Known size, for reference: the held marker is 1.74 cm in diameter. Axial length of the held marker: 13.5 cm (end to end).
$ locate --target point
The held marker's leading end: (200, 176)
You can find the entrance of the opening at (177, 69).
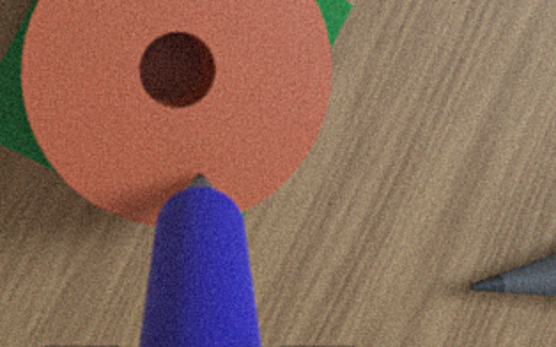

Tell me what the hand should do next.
Tilt the held marker's rear end 8° right and 7° up in the image, pivoting on its leading end. Shift the held marker 5 mm left and 25 mm up in the image. Then slide it straight in.
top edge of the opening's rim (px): (177, 31)
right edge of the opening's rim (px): (215, 69)
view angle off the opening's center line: 7°
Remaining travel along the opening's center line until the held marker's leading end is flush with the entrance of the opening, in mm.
Unclear when looking along the axis: roughly 0 to 19 mm. A look from the side would settle it.
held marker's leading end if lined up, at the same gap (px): (177, 70)
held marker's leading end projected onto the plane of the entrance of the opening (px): (199, 176)
